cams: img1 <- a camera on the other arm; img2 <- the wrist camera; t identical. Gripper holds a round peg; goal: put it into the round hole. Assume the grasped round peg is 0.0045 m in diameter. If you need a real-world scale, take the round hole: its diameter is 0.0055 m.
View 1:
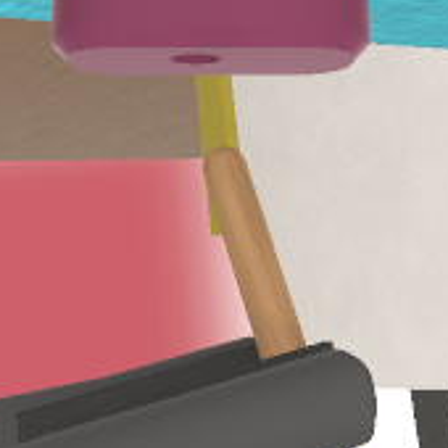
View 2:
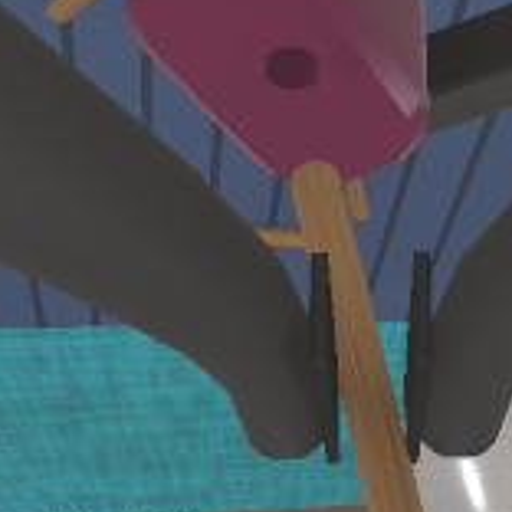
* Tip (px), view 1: x=218, y=148
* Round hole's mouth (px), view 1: x=195, y=59
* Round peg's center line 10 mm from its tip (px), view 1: x=249, y=244
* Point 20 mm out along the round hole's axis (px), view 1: x=195, y=256
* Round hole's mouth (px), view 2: x=291, y=69
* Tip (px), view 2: x=310, y=163
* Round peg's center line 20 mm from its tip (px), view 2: x=361, y=372
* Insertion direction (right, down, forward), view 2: [0.00, -0.91, 0.40]
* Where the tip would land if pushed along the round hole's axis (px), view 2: x=312, y=82
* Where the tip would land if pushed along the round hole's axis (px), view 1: x=218, y=57

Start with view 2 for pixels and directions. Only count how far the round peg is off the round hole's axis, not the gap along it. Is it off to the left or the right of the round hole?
right

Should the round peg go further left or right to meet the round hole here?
left

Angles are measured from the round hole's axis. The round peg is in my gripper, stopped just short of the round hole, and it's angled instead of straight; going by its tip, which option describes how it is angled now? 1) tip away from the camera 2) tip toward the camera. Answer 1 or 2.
2

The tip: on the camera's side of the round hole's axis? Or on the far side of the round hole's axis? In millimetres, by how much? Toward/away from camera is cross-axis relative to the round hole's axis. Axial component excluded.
1.6 mm to the far side

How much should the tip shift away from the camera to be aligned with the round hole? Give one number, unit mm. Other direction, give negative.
-1.6

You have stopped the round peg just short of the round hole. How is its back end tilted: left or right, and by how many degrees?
Right, 14°

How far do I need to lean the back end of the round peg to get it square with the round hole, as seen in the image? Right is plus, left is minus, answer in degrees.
-14°

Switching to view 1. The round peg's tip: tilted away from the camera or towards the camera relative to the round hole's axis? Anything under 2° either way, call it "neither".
Away

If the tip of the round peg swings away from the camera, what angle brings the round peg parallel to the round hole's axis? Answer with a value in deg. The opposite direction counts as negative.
-6
